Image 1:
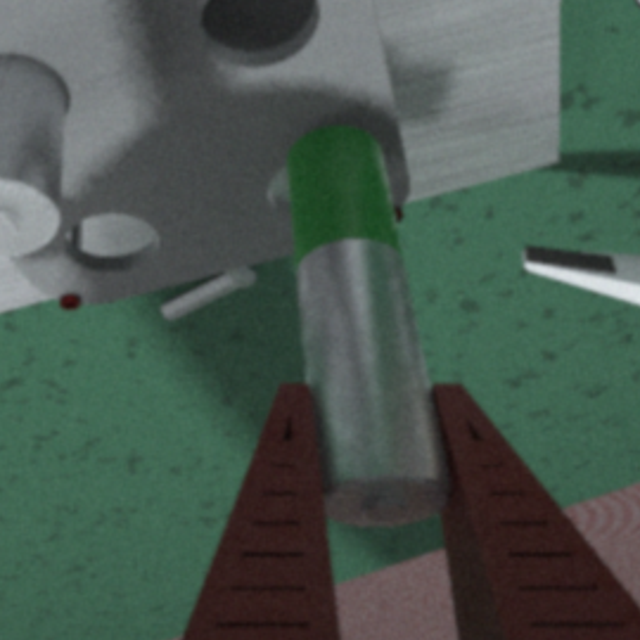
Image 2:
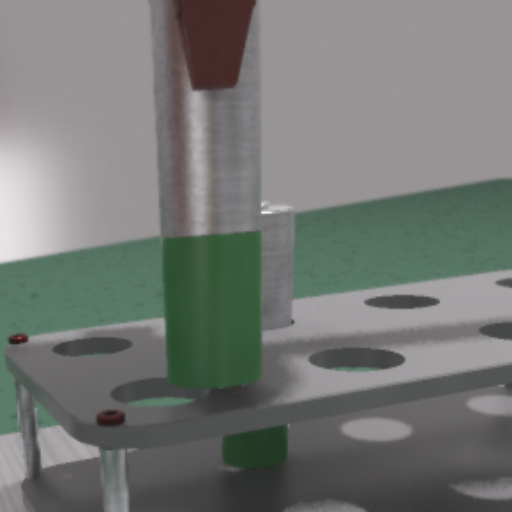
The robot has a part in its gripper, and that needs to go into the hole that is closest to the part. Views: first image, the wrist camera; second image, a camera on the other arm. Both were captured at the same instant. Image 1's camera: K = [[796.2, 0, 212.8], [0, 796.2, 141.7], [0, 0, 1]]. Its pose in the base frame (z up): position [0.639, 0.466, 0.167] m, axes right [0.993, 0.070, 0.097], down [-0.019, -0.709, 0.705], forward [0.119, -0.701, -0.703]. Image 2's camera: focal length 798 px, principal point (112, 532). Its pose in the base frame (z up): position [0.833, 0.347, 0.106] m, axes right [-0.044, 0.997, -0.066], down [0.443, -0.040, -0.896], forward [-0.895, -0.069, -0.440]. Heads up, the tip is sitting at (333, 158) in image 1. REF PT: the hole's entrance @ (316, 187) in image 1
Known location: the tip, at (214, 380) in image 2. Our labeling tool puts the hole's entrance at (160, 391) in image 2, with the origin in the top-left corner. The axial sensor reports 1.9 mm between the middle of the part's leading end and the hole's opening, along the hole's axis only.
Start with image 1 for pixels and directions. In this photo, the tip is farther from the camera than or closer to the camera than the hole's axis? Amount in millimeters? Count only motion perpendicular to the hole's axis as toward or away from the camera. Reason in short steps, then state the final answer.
Image 1: tip at (333, 158), hole at (316, 187)
Image 2: tip at (214, 380), hole at (160, 391)
Let g be the gap along the axis, d the offset away from image 1's camera, and s the offset to the right in image 1
s ≈ 4.8 mm
In image 1 it looks -4.7 mm out along the axis: 0.77 g + 0.64 d - 0.01 s = -4.7
In image 2 it looks 10.6 mm across the axis (right is positive): -0.94 d + 0.33 s = 10.6
Solving: g = 1.9 mm, d = -9.6 mm
Answer: 9.6 mm closer

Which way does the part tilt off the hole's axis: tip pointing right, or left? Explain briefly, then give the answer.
Tip at (333, 158)
50 mm back along its center line: (369, 400)
If it were straight, that would be at (401, 398)
The difference has a component of 31.9 px left
At about 6.76 px/mm, that's 31.9 / 6.76 = 4.7 mm
Its rear end leans asin(4.7 / 50) = 5° that way, so its tip points right
Answer: right
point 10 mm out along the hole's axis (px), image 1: (325, 225)
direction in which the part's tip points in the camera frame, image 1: [0.00, -0.71, 0.70]
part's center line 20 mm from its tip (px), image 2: (211, 272)
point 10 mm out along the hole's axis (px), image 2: (158, 340)
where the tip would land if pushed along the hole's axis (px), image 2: (214, 390)
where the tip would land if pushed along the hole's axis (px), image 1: (331, 151)
